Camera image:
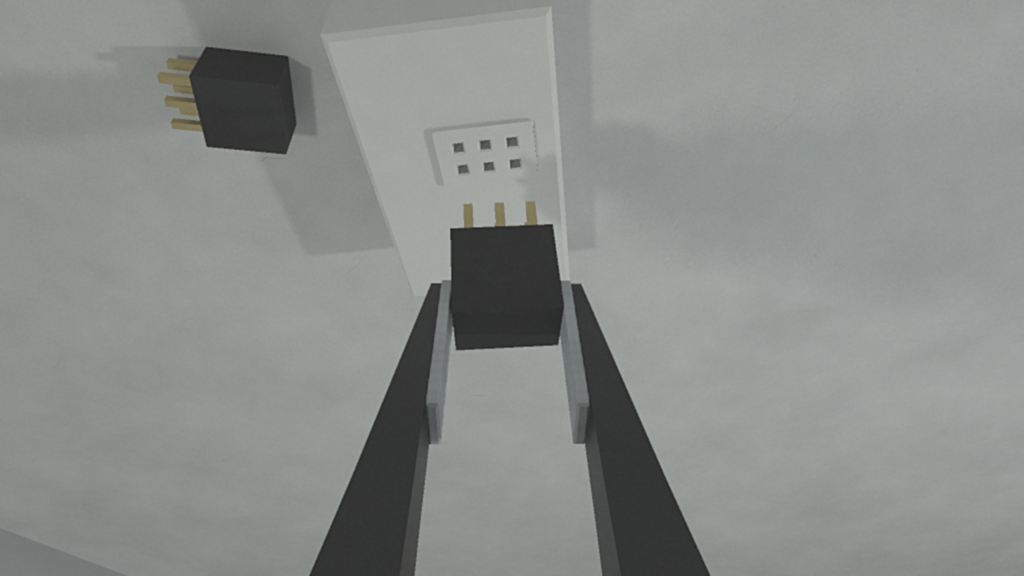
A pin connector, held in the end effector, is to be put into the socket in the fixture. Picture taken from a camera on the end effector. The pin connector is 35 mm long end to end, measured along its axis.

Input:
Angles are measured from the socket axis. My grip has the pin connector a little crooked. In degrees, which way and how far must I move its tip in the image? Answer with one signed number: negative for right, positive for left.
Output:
-2°
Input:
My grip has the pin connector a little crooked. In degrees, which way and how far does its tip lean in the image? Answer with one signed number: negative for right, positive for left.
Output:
2°
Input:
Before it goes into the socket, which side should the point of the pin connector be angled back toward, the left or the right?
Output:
It should be angled back toward the right.
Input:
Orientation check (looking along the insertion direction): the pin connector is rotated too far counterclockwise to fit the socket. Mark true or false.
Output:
False
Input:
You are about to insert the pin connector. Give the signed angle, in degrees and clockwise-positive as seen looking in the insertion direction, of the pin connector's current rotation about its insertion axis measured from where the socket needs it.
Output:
+7°
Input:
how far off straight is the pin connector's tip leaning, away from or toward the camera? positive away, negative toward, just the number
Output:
-7°
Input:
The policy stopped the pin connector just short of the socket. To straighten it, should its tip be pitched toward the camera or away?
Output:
Its tip should be pitched away from the camera.
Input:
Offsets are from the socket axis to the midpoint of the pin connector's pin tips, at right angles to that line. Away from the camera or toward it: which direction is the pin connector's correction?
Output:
Away from the camera.
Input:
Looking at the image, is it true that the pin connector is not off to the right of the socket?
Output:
No
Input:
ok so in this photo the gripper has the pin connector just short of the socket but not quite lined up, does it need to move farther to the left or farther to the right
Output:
farther to the left
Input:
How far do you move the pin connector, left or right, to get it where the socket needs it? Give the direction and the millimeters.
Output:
3.2 mm left
